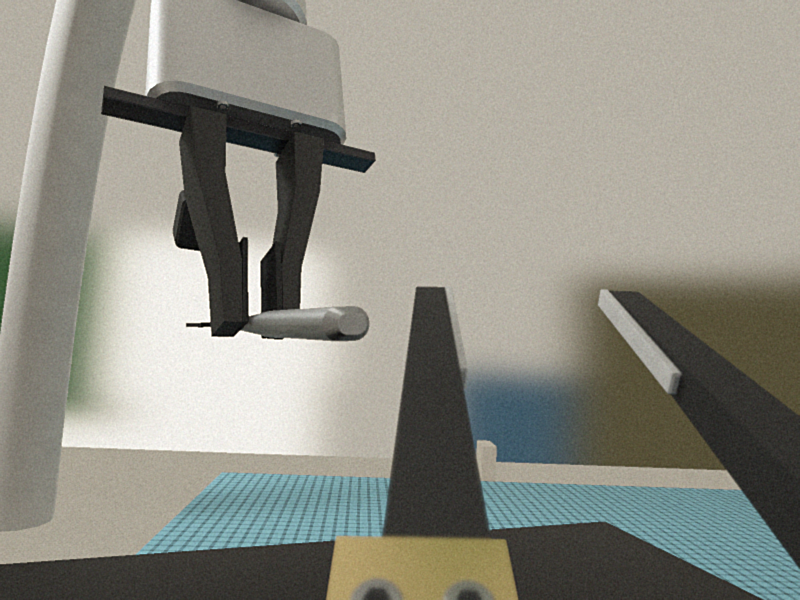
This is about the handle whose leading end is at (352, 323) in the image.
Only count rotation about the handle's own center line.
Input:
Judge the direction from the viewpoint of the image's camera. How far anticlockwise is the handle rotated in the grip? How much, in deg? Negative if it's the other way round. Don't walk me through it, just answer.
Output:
4.9
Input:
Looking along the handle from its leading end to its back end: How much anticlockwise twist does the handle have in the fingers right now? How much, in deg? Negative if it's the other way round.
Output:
4.9
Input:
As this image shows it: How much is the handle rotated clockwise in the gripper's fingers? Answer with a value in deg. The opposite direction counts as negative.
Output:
-4.9
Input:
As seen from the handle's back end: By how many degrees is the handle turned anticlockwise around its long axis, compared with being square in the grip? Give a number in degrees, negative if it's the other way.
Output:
-4.9
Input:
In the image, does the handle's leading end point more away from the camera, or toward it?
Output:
Toward
